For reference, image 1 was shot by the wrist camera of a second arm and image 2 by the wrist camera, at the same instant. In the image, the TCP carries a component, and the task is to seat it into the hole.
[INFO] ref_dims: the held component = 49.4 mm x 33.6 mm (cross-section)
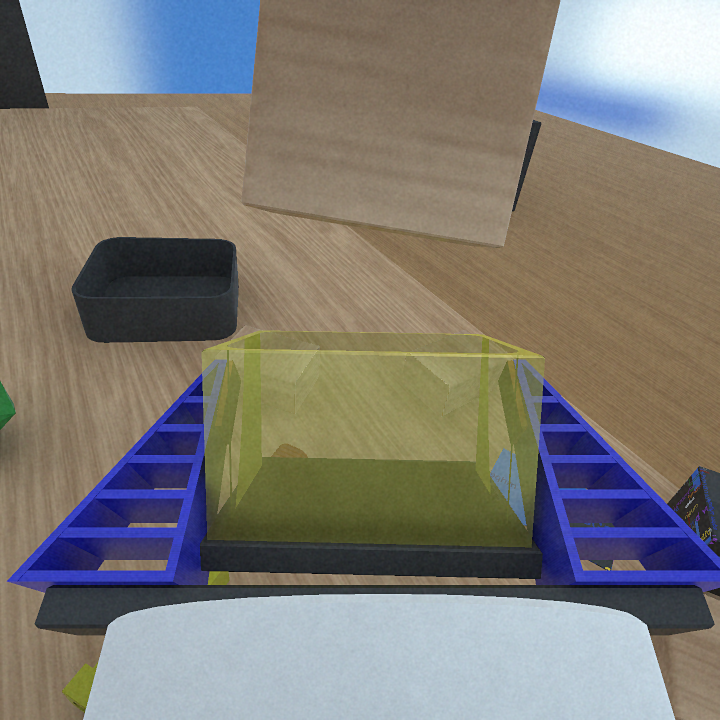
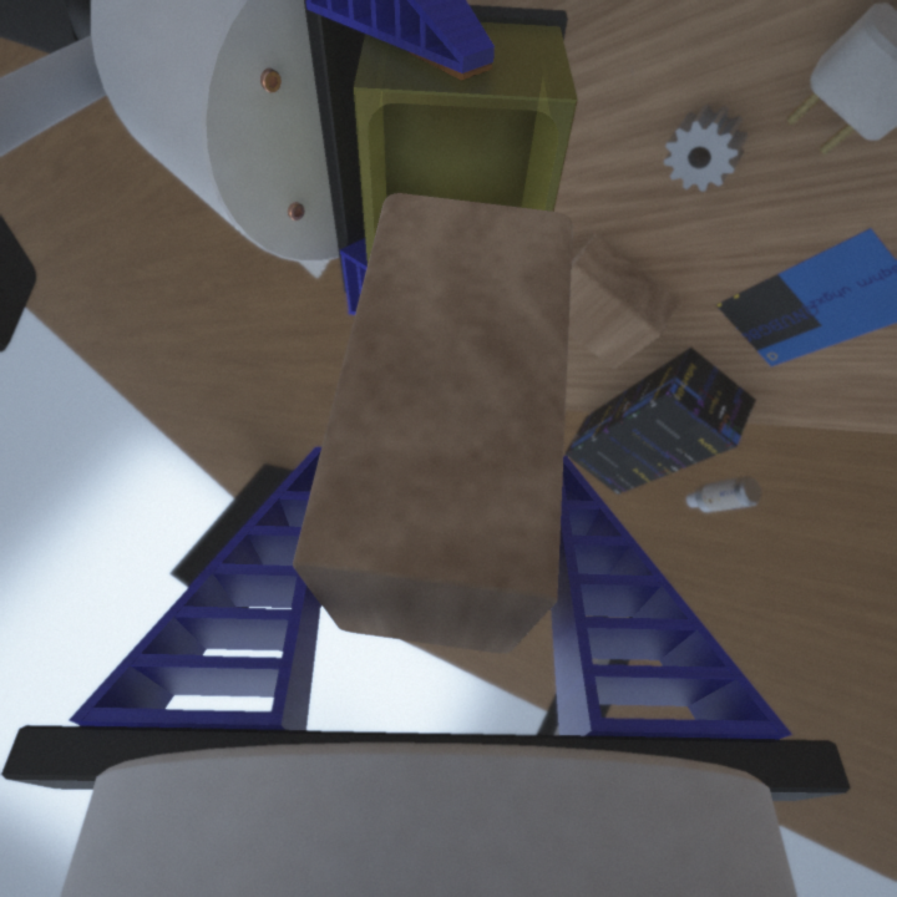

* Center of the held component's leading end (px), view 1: [372, 228]
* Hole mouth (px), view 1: [371, 340]
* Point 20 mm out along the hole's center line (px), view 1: [373, 245]
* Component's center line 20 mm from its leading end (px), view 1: [388, 127]
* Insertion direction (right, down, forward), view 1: [-0.02, 0.99, 0.14]
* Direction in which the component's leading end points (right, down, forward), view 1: [-0.16, 0.96, 0.25]
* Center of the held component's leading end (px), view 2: [469, 298]
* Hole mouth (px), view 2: [457, 229]
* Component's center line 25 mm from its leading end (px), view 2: [454, 400]
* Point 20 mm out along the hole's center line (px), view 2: [457, 286]
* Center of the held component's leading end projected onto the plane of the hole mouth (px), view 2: [468, 229]
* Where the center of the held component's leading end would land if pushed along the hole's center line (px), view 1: [370, 339]

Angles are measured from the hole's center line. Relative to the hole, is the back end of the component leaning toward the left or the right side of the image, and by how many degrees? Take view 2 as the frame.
Toward the left side, 7 degrees

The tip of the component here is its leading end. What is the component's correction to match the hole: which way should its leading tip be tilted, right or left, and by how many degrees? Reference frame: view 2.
Left, 7 degrees

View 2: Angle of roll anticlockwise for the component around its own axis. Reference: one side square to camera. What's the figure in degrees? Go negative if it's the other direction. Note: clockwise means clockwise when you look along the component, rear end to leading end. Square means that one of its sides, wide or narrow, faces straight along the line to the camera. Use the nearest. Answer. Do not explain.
2

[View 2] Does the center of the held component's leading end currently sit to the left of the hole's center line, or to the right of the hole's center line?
Right

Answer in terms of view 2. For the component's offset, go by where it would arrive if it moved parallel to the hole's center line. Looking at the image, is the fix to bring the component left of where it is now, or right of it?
The fix is to bring it left.

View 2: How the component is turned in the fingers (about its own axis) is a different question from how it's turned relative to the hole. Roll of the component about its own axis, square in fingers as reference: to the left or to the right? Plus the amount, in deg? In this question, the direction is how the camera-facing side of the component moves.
0°

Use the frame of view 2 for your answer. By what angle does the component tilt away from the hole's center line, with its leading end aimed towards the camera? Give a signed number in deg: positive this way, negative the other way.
8

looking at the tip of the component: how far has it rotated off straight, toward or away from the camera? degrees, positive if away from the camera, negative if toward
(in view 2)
-8°

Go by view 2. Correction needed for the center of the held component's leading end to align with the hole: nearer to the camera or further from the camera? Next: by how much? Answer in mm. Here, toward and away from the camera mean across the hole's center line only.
0.0 mm

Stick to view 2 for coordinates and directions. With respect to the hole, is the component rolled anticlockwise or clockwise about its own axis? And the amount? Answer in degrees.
0°
